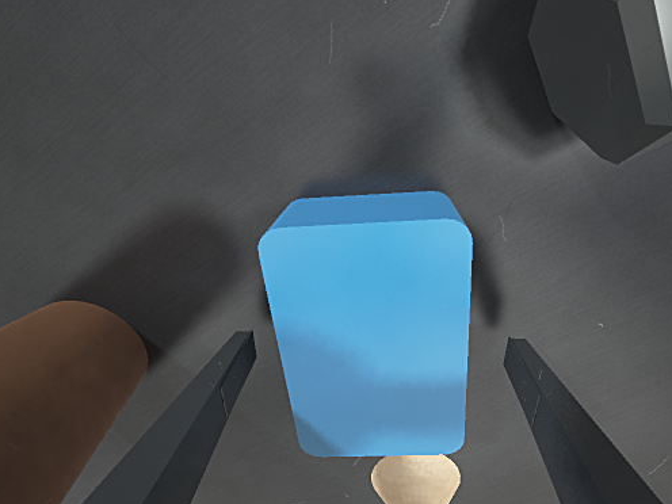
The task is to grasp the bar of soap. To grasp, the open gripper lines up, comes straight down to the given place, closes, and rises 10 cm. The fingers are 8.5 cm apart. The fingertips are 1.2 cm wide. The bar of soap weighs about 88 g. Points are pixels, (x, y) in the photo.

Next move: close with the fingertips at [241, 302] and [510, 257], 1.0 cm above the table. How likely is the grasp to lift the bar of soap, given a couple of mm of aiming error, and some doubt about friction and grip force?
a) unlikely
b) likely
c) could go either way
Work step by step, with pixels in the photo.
Way in: clear.
The fingers overlap it by 1.4 cm from their tips.
Width at the pads: 5.5 cm
Once gripped, the pads press on it about 10° from head-on.
Weight: about 88 g
Center of mass: [374, 330], 1.7 cm horizontally from the middle of where it's gripped
The pads can hold that.
Answer: b
